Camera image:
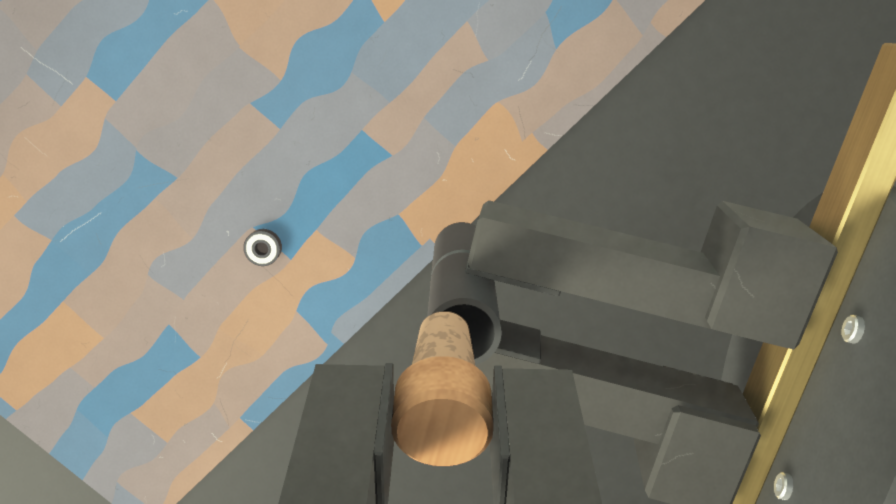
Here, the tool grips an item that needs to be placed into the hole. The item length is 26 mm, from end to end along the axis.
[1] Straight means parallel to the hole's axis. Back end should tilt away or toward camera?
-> toward
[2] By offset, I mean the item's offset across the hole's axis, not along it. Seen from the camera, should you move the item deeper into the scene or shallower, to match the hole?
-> Deeper
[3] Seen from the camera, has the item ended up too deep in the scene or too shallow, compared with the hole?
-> Too shallow
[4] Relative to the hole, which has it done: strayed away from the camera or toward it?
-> toward
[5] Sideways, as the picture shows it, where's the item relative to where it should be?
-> Too far left
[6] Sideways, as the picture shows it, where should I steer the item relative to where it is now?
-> Further right
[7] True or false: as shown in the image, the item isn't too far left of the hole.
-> False
